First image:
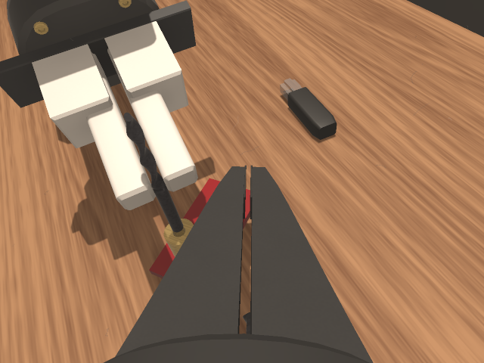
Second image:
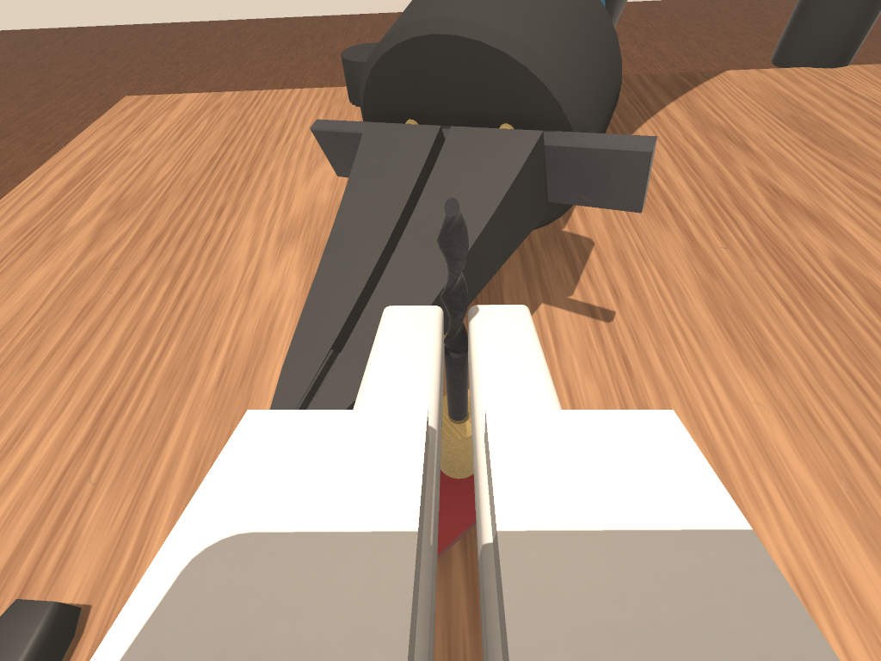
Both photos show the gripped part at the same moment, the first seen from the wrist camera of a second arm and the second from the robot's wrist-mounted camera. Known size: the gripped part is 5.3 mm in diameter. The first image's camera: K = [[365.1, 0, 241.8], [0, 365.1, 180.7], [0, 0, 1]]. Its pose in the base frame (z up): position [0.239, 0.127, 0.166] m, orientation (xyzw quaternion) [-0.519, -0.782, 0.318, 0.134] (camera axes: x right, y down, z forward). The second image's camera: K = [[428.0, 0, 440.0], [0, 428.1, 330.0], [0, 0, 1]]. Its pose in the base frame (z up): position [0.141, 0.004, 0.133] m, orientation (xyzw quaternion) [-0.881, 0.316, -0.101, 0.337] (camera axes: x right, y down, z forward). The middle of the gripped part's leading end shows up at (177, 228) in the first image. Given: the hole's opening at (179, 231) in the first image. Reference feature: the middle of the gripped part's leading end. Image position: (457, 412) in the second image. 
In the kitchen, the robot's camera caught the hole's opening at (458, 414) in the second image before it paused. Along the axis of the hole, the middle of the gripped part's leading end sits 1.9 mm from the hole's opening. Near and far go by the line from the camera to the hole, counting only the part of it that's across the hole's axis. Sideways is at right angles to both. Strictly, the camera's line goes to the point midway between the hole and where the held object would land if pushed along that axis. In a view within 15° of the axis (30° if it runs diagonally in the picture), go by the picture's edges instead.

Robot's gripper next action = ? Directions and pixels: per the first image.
Shift the gripped part 0.6 mm towards the camera. Then guide it straight in.
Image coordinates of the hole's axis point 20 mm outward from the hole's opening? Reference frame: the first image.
(166, 205)
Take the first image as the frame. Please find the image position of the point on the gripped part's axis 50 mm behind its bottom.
(141, 147)
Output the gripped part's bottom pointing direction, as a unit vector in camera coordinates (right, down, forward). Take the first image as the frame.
[0.12, 0.65, 0.75]
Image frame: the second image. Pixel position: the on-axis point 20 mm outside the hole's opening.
(458, 371)
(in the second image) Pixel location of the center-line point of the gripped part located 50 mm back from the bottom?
(453, 271)
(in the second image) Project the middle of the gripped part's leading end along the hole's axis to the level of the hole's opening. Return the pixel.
(457, 416)
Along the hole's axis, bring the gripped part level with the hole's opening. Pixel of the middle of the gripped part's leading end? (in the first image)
(179, 230)
